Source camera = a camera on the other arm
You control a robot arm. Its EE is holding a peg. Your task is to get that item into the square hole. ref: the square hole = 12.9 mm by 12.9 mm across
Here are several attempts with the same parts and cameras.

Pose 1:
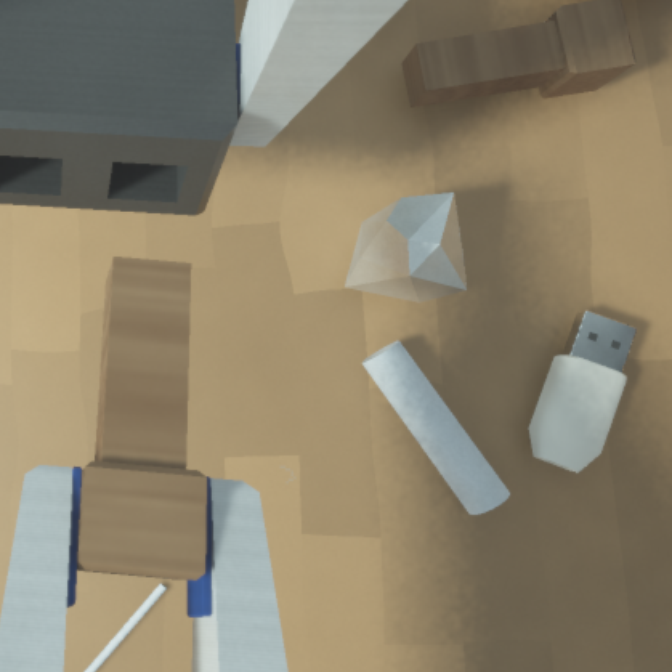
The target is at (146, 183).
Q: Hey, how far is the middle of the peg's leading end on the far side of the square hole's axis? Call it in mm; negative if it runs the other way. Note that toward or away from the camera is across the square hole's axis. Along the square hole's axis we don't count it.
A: -3

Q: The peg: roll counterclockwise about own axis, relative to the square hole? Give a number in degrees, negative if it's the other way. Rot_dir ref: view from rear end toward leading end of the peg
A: -2

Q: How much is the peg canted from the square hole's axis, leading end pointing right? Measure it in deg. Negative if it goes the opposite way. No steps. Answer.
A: +1

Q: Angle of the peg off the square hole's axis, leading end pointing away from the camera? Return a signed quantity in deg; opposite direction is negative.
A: -3
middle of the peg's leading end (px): (146, 273)
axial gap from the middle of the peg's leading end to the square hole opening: 19 mm

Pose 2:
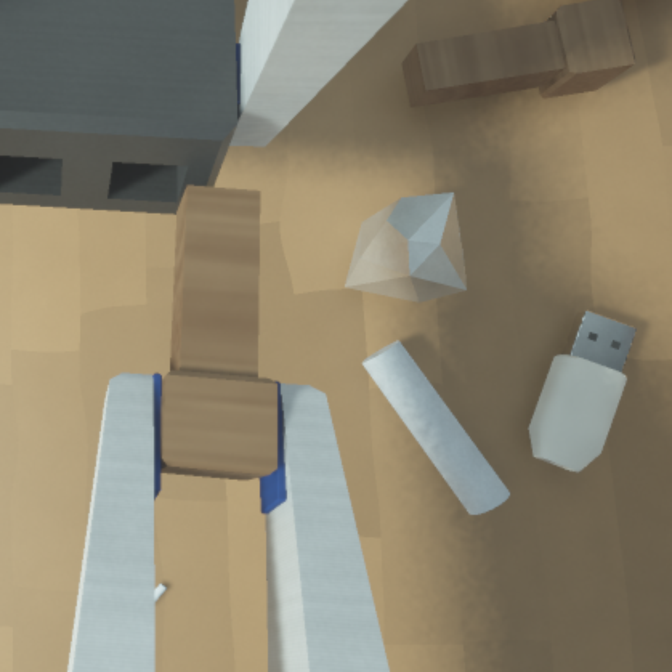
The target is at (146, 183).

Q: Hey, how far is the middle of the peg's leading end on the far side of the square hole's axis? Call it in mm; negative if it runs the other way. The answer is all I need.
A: +3

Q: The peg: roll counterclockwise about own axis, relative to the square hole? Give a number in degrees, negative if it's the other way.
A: 0

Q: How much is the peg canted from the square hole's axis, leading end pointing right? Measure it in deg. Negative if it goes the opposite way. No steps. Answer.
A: +2

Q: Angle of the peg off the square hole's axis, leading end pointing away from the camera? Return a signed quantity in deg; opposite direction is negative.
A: -6
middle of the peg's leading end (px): (216, 201)
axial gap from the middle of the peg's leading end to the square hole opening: 2 mm

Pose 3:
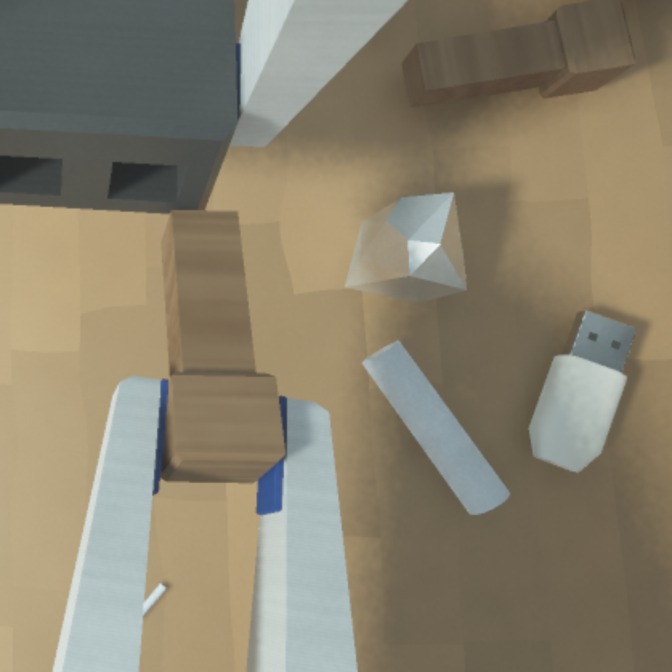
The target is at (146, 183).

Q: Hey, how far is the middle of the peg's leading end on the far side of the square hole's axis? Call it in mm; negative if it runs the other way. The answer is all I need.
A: +16

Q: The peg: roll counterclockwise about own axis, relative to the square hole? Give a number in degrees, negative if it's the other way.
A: -2

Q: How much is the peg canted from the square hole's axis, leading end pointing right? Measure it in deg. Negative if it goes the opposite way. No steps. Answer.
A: -4

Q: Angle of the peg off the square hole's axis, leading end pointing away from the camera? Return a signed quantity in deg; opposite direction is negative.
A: +3
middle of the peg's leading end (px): (198, 227)
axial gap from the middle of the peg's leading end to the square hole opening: 1 mm

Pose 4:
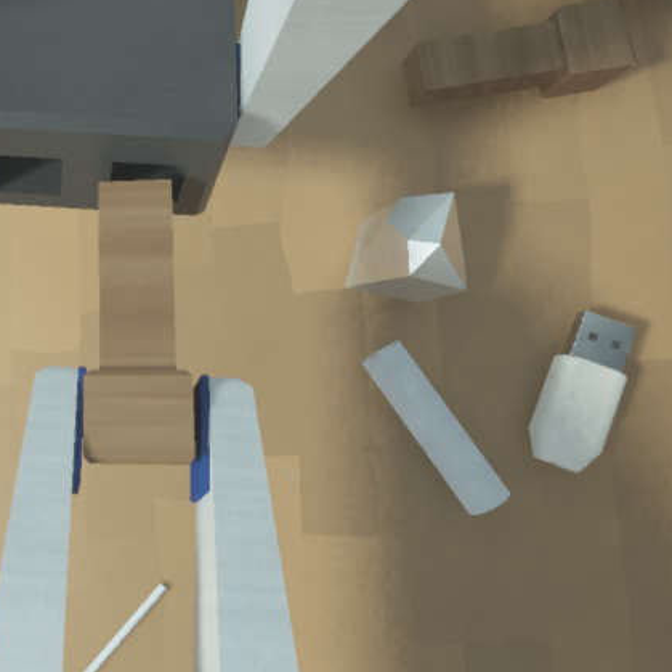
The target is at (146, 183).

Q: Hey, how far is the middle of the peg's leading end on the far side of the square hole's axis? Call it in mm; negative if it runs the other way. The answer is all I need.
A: +1

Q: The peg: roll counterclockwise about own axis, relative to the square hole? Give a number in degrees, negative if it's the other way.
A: +7

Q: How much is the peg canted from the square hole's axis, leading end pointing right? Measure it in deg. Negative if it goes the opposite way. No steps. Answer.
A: -2

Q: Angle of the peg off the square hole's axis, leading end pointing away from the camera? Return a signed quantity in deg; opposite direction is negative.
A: -11
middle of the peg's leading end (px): (135, 192)
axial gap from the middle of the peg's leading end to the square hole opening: 2 mm

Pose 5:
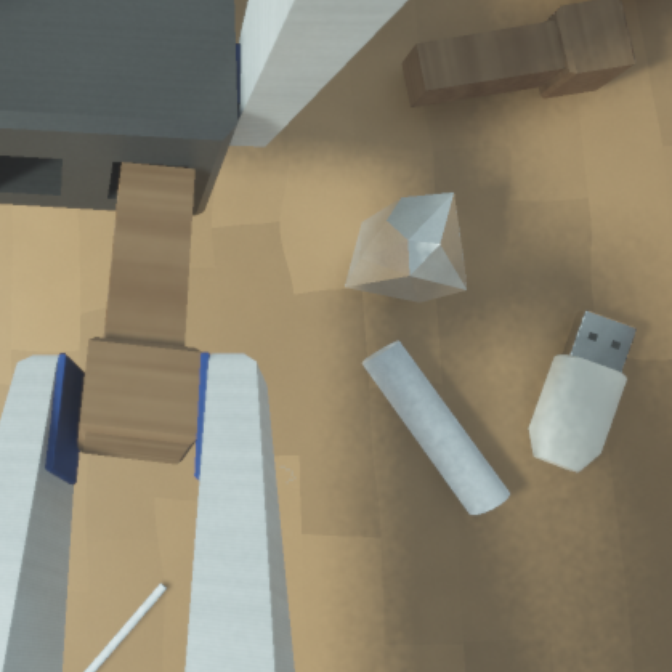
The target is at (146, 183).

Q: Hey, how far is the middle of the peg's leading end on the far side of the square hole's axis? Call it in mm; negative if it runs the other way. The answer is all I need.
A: 0

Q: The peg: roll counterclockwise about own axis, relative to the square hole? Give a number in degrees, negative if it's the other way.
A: +1

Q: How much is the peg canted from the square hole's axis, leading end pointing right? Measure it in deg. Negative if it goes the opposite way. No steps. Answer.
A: +3
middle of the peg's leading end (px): (154, 184)
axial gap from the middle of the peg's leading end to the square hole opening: 0 mm

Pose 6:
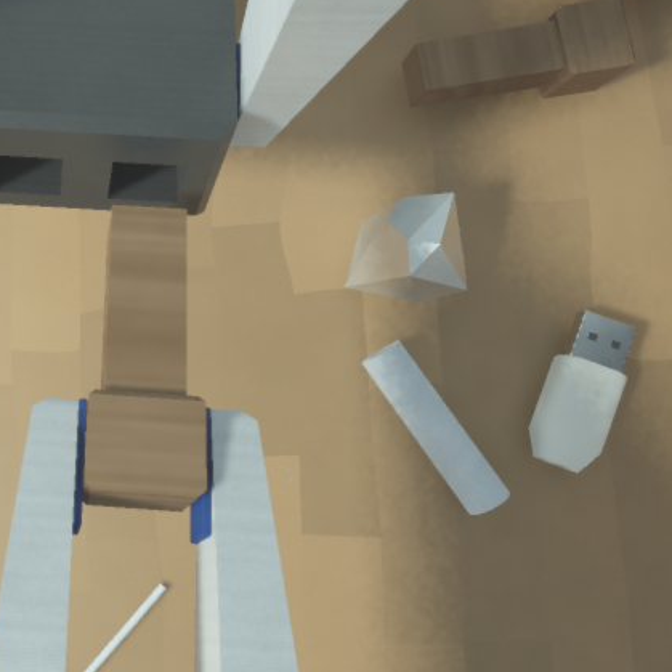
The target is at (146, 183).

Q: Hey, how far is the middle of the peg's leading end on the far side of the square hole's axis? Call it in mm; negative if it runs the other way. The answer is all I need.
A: 0

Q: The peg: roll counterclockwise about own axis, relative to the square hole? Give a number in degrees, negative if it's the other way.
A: 0

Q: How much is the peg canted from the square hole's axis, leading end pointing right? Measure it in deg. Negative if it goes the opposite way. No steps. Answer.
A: 0

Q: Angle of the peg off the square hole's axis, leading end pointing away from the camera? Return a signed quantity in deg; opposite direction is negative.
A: 0
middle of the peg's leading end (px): (145, 223)
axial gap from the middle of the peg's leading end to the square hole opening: 8 mm

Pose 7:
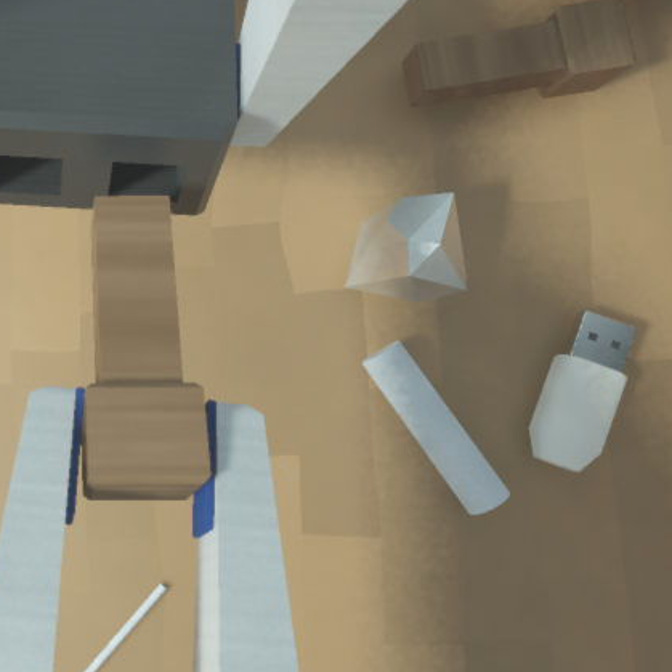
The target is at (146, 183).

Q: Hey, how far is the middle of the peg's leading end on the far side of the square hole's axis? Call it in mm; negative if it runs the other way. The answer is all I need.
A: -2

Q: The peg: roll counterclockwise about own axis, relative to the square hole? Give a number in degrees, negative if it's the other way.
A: 0

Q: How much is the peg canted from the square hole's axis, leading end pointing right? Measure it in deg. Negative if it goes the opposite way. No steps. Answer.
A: -4

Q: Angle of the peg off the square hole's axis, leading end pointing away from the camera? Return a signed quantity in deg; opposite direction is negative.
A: 0
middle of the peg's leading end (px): (128, 213)
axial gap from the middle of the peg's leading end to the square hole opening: 7 mm

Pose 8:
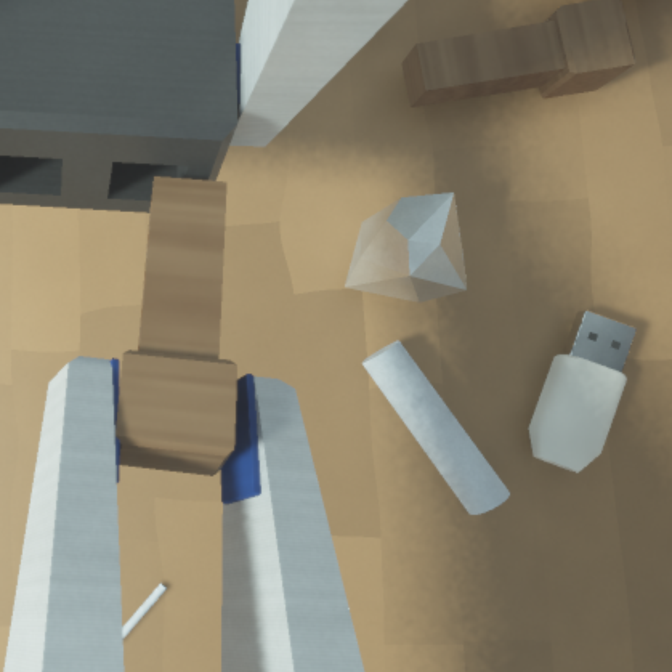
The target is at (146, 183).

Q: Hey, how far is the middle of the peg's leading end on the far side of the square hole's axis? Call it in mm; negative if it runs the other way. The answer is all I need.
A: +2

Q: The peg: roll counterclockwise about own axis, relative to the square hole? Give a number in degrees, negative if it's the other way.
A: +3

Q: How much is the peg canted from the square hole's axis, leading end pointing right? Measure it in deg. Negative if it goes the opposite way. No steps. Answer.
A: +3

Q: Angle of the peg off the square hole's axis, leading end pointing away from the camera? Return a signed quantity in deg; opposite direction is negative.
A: +1
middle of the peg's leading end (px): (186, 197)
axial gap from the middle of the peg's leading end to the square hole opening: 2 mm
